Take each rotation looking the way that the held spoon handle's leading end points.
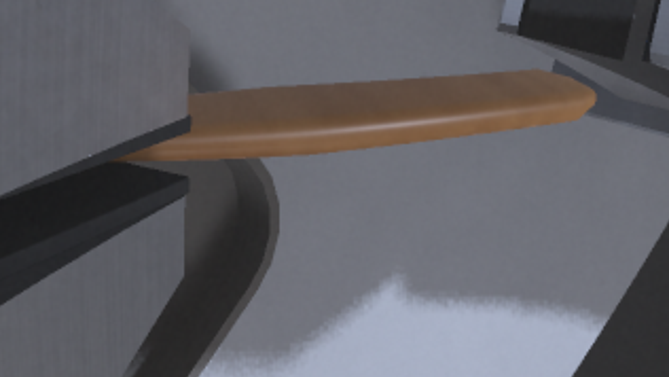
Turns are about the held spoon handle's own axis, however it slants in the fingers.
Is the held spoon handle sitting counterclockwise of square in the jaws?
no
